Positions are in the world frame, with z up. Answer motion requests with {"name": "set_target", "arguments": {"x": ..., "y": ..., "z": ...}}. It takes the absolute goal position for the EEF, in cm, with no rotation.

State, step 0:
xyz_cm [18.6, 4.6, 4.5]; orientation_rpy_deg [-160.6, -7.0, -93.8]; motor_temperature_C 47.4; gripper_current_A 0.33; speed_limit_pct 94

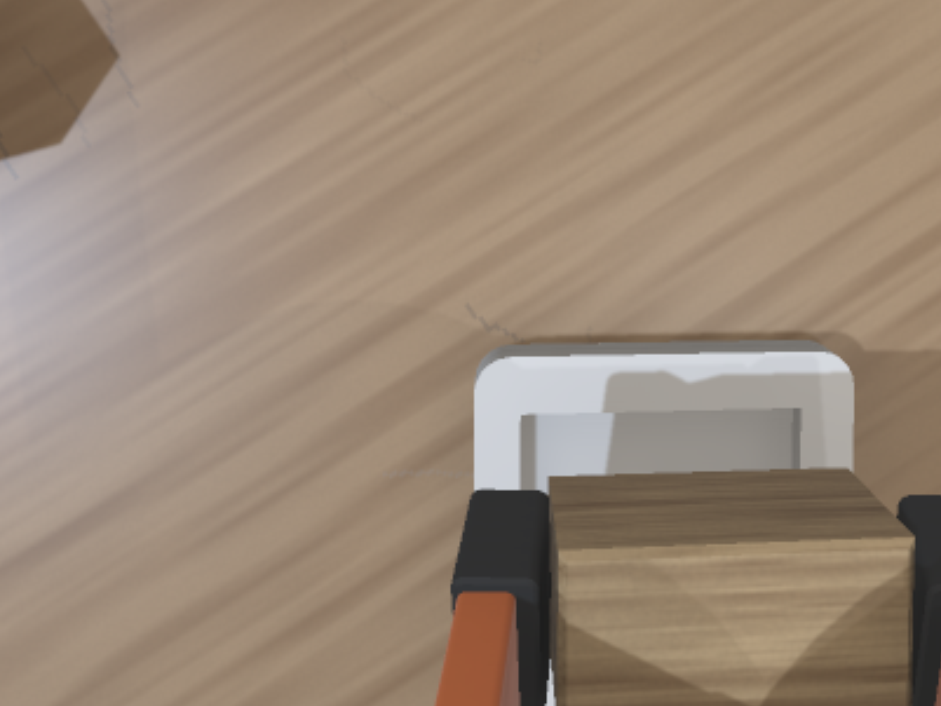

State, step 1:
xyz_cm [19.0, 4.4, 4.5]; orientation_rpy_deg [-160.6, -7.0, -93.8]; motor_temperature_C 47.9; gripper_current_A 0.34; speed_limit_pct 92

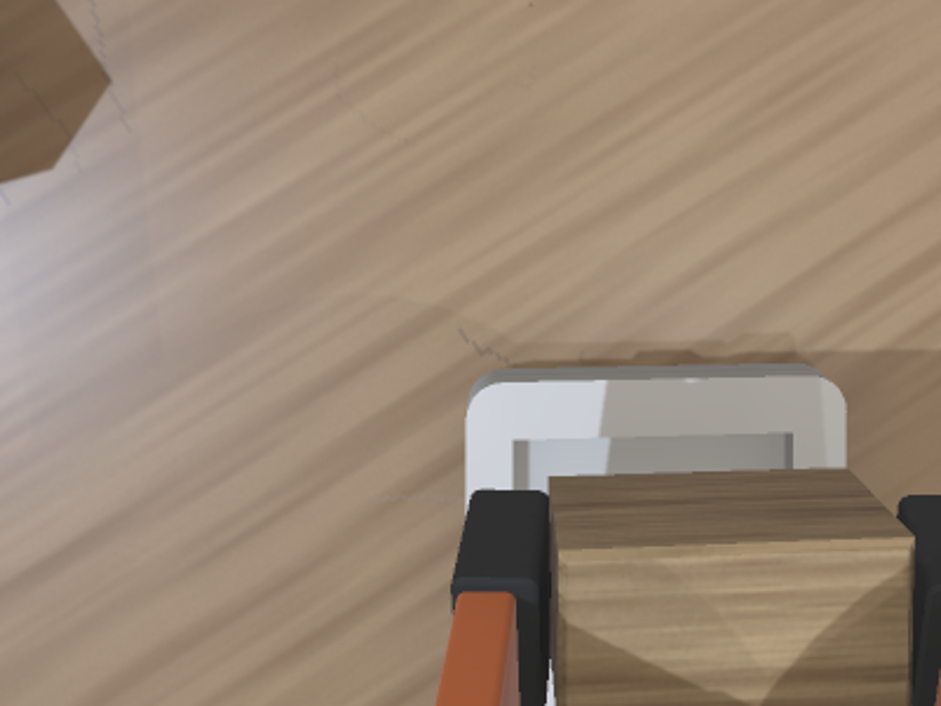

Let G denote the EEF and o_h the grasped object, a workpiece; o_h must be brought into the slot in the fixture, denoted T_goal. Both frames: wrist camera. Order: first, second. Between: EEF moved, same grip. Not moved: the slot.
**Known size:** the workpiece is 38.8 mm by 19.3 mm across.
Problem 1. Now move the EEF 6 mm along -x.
{"name": "set_target", "arguments": {"x": 18.4, "y": 4.4, "z": 4.5}}
